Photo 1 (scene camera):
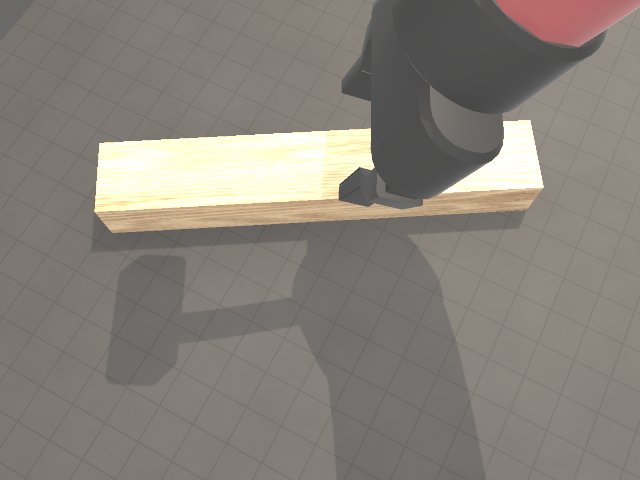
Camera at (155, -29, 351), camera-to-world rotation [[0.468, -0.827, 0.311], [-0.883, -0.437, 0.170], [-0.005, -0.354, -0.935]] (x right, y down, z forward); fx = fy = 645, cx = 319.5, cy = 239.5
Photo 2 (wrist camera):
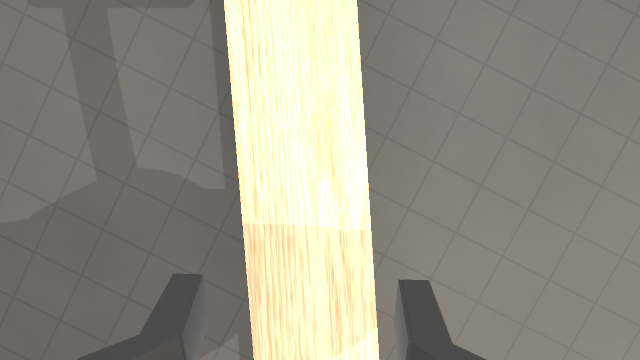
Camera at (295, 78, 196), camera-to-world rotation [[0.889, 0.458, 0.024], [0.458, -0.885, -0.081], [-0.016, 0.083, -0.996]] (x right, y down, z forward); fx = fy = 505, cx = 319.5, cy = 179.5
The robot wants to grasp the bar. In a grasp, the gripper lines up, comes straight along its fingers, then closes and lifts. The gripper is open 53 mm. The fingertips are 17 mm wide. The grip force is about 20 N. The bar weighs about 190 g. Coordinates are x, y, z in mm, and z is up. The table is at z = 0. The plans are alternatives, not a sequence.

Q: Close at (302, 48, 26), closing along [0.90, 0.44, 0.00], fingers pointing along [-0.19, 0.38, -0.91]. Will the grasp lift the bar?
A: Yes

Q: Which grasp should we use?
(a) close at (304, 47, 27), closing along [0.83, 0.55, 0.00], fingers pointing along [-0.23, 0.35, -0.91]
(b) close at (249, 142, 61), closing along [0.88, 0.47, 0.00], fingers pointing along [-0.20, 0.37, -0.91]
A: (a)

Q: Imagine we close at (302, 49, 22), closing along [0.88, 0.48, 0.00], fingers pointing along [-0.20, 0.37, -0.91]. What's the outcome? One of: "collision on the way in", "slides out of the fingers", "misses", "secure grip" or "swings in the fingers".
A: secure grip

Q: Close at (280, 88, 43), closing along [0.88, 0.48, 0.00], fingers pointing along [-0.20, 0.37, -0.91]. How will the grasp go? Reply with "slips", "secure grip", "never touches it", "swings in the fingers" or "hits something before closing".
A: never touches it

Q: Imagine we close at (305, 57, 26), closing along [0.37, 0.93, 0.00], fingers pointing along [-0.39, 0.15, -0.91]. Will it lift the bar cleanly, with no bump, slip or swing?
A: No

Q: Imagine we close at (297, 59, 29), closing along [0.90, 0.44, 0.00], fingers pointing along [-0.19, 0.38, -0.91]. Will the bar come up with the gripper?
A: Yes.

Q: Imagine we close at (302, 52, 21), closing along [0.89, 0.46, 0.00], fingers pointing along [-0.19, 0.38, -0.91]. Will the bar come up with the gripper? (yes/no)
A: yes

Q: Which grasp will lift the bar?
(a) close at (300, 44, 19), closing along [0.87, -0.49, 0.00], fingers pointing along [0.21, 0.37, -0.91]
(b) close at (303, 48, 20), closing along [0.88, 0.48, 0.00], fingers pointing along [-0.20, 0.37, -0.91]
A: (b)
